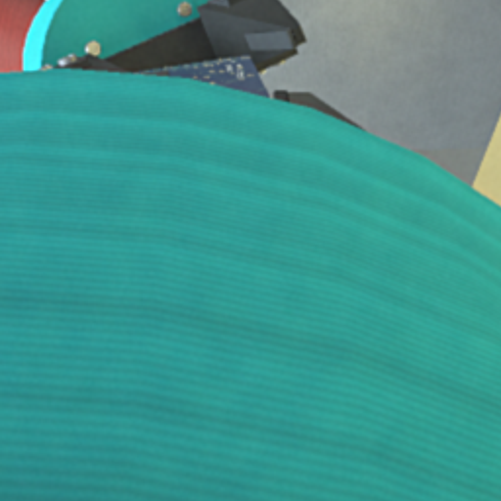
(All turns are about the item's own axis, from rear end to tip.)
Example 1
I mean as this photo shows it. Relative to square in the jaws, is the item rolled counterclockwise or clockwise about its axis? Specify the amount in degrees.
Counterclockwise, 8.2°
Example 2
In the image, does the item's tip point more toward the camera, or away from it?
Away
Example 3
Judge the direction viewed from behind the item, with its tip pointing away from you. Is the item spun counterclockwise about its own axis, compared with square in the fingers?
Yes
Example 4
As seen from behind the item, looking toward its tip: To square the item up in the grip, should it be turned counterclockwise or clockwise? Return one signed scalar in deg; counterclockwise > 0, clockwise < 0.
-8.2
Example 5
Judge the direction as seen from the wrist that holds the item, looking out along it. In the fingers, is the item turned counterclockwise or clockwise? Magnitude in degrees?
Counterclockwise, 8.2°
